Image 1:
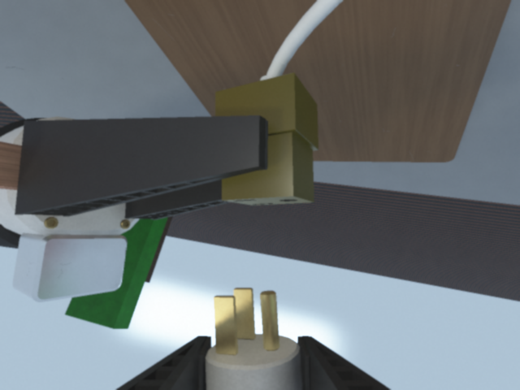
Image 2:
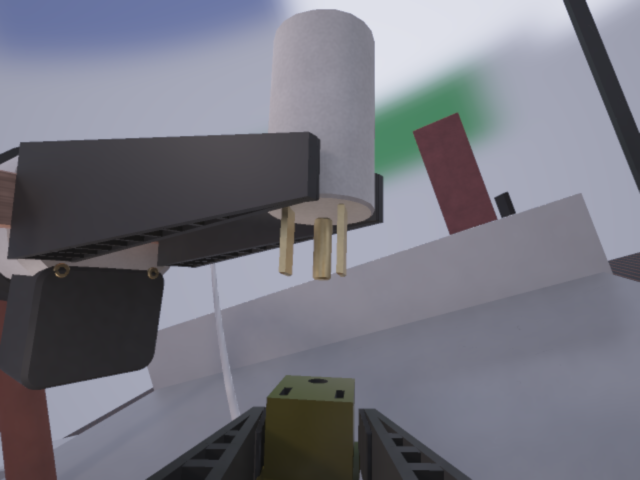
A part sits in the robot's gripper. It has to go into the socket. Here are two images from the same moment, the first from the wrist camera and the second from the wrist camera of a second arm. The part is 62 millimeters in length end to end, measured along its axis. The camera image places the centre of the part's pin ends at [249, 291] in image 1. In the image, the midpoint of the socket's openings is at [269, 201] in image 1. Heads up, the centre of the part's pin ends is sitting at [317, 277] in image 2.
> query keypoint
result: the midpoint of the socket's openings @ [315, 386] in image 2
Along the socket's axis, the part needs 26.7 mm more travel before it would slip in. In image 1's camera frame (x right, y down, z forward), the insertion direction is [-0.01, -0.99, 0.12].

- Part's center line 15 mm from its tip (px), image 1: [252, 344]
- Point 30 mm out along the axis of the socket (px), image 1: [271, 306]
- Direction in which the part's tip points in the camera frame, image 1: [-0.07, -0.99, 0.14]
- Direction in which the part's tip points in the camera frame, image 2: [-0.03, 0.98, -0.19]
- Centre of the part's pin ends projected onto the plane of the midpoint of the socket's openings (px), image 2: [314, 395]
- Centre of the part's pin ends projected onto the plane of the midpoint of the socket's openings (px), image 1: [249, 202]
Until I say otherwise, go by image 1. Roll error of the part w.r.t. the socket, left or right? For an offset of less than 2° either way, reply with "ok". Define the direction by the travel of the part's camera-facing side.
Right
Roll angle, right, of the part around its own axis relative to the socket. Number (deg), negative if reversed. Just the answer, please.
+4
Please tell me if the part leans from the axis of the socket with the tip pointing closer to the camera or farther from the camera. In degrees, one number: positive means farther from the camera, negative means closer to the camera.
+1
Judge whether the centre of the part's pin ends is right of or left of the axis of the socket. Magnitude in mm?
6 mm left
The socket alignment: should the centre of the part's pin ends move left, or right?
Right
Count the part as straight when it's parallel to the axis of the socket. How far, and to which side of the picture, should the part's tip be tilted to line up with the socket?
3° to the right
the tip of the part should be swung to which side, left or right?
right
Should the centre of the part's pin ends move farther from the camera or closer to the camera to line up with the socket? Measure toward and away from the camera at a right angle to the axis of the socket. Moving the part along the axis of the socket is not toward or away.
Closer
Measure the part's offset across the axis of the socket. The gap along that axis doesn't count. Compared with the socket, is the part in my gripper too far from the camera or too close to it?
It's too far from the camera.
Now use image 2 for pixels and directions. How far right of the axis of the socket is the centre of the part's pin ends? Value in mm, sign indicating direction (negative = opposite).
0
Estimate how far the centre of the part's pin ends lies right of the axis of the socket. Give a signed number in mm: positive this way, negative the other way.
0
